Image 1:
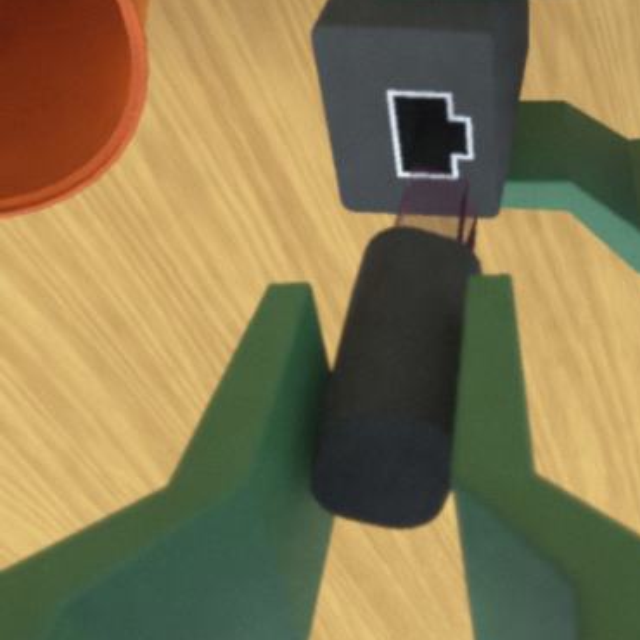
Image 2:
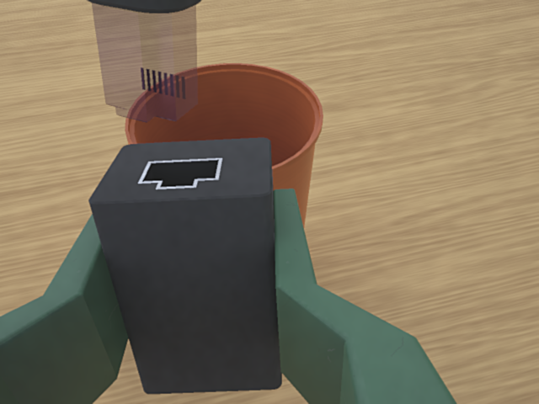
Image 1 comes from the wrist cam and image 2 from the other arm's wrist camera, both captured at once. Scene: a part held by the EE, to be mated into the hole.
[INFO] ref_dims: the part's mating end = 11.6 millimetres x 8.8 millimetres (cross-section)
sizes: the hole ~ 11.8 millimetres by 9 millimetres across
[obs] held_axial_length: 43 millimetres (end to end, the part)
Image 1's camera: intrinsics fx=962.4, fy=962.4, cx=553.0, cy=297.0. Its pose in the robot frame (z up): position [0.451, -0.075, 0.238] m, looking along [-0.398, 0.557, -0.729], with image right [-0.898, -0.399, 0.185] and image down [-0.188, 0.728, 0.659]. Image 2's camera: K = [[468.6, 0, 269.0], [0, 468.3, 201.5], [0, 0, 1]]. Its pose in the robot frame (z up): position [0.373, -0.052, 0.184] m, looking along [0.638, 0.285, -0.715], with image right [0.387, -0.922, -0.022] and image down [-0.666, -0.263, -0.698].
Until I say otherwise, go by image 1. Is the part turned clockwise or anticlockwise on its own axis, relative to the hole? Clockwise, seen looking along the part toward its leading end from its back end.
Clockwise
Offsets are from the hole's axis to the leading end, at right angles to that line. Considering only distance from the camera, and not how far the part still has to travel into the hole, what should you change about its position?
Move it closer to the camera
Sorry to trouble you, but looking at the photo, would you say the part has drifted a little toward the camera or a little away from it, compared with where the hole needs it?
away
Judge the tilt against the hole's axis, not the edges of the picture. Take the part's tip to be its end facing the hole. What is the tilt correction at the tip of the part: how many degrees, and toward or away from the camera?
8° toward the camera
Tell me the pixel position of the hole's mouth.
(423, 136)
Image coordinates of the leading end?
(428, 210)
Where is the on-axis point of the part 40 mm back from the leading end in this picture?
(389, 452)
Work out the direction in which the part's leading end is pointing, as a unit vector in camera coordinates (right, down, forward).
[-0.02, -0.59, 0.81]
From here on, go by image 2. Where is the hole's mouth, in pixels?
(181, 170)
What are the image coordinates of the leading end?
(152, 105)
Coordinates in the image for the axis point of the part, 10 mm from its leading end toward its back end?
(147, 37)
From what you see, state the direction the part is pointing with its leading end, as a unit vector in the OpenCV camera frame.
[-0.08, 0.81, 0.59]
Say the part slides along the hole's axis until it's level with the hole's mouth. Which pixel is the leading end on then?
(166, 177)
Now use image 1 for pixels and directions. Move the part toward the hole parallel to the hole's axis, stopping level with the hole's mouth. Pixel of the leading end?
(443, 151)
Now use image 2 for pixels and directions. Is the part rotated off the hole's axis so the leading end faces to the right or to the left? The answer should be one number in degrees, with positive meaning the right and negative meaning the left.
-6
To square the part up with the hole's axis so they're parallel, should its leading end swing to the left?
No
